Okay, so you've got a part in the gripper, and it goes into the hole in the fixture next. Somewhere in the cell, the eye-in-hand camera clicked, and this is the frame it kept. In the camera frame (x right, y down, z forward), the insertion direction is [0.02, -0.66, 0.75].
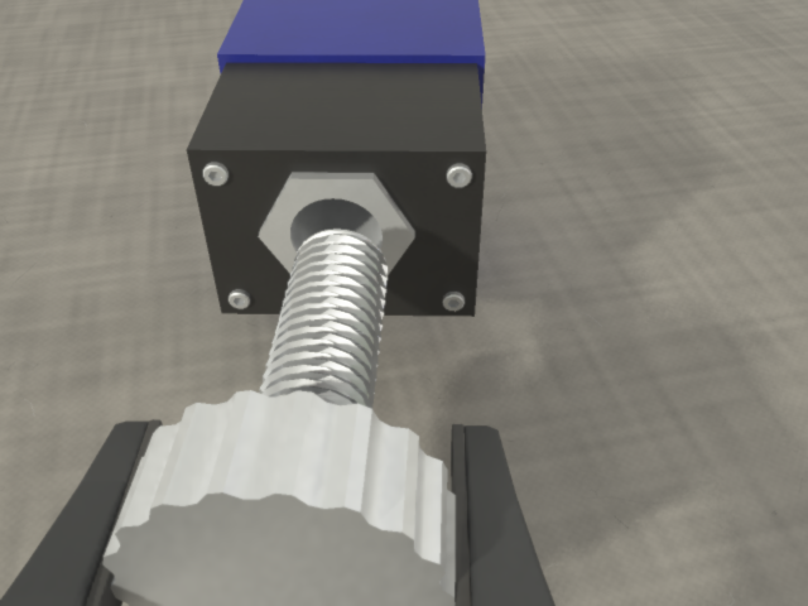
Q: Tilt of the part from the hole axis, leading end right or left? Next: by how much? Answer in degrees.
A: Right, 2°

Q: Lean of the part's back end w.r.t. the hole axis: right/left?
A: Left

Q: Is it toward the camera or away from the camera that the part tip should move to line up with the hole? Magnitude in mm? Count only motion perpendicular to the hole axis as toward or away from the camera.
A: Away, 3.2 mm

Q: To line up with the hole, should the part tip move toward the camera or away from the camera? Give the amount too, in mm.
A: Away, 3.2 mm

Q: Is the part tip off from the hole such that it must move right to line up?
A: No

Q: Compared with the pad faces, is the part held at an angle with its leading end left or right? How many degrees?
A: Right, 2°

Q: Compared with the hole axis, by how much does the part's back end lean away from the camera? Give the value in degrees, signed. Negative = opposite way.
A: 0

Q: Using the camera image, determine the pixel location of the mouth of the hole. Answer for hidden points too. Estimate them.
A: (336, 237)

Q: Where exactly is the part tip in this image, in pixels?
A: (341, 265)

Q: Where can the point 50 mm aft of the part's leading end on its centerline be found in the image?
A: (306, 456)

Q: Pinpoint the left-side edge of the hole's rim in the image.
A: (290, 230)

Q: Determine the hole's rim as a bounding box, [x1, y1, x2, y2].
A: [290, 198, 382, 272]

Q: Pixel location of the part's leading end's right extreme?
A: (384, 272)

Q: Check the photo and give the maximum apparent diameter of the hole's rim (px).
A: 93 px

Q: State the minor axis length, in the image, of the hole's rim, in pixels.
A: 74 px

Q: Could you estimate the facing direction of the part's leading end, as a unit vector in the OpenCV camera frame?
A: [0.05, -0.65, 0.76]

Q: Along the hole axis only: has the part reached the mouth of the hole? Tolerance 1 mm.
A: No

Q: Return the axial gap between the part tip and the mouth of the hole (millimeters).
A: 13.6 mm

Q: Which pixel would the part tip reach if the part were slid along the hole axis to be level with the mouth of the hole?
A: (346, 227)

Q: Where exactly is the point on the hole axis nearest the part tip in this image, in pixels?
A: (330, 275)

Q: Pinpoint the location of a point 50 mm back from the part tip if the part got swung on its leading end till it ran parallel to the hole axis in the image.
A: (315, 458)
